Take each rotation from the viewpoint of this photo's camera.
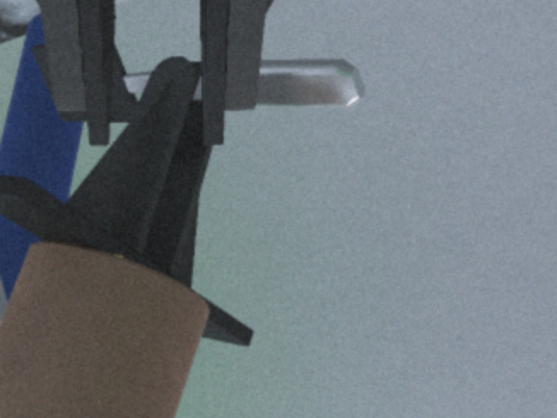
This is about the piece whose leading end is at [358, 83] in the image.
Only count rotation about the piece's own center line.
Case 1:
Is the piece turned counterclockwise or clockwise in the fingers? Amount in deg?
31° clockwise
